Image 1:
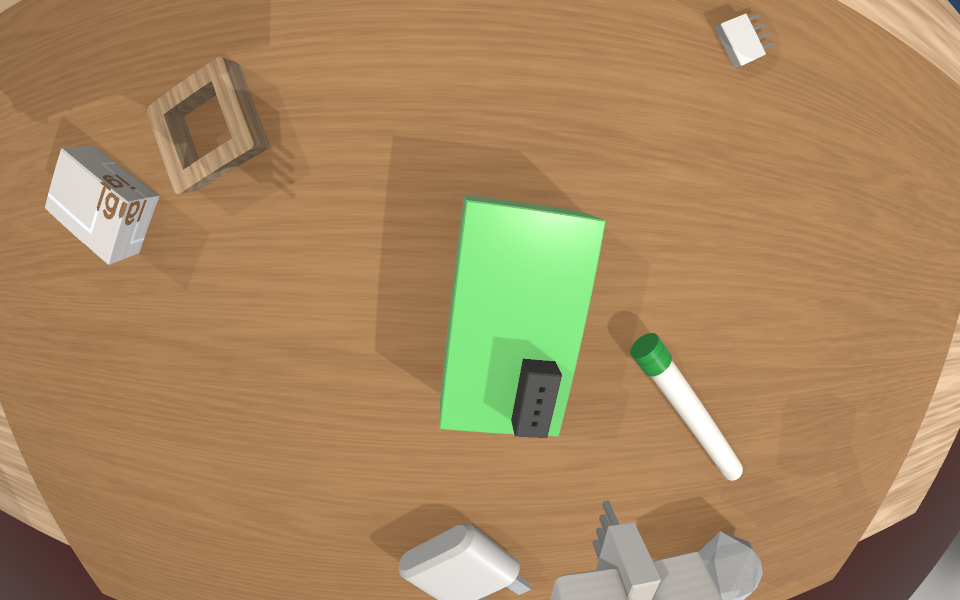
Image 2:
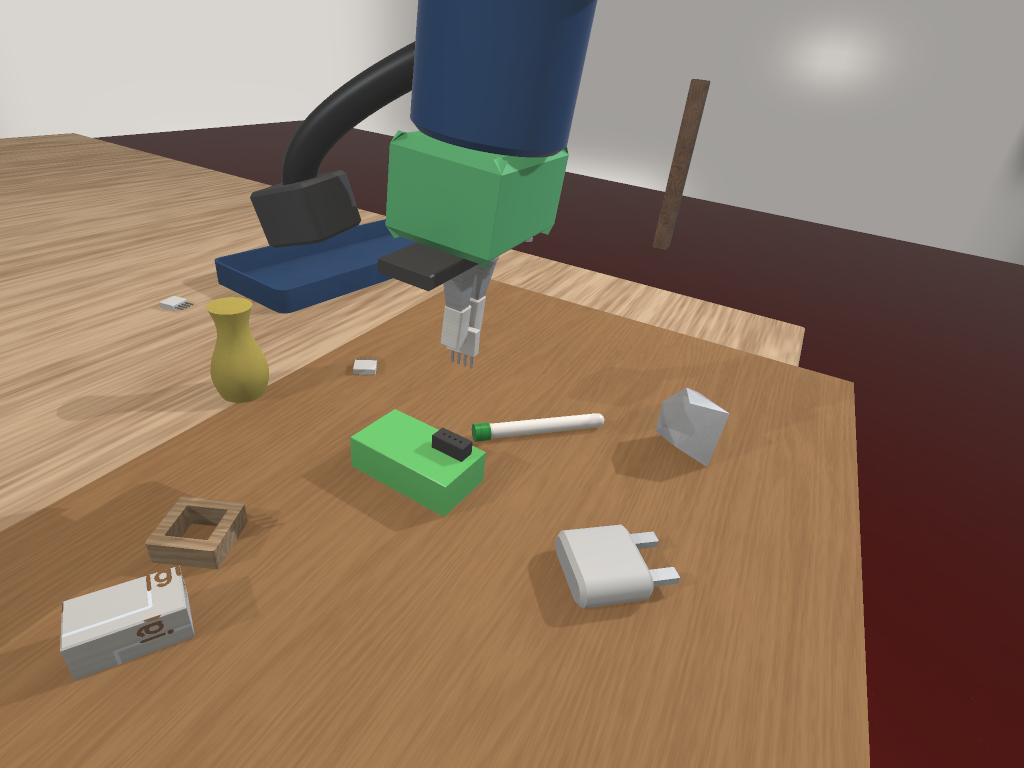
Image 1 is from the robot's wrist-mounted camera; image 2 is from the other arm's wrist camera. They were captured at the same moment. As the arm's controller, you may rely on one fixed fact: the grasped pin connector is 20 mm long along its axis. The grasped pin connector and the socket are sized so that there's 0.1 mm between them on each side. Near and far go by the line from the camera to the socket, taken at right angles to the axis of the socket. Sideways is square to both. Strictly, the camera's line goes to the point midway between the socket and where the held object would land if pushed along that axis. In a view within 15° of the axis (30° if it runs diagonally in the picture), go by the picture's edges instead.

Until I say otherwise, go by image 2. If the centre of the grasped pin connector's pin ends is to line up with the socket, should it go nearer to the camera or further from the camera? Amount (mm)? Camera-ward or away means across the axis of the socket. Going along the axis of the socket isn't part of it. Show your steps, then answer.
Image 2: leading end at (461, 364), socket at (452, 437)
Image 1: leading end at (600, 523), socket at (538, 407)
Let g be the gap along the axis, d the offset away from image 2's camera, and s the offset to the right in image 2
s ≈ 2.4 mm
In image 2 it looks 35.6 mm out along the axis: 0.8 g + 0.6 d = 35.6
In image 1 it looks 4.0 mm across the axis (right is positive): 0.99 d + 0.13 s = 4.0
Solving: g = 41.7 mm, d = 3.7 mm
Answer: nearer, 3.7 mm
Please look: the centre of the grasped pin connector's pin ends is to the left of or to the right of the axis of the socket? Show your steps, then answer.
Leading end at (461, 364), socket at (452, 437)
Gap along the axis ≈ 41.7 mm
Pushed straight in, it lands at (457, 433)
Its miss has a component of 4.6 px to the right
Scale that way ≈ 1.92 px/mm
Offset = 4.6 / 1.92 = 2.4 mm
Answer: right
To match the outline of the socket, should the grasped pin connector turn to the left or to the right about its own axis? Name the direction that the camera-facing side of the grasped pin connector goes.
left
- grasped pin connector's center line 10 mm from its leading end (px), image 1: (616, 563)
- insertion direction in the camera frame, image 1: [-0.07, -0.30, 0.95]
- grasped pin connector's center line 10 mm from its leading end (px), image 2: (462, 346)
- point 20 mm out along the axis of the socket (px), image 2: (454, 405)
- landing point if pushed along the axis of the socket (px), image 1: (554, 408)
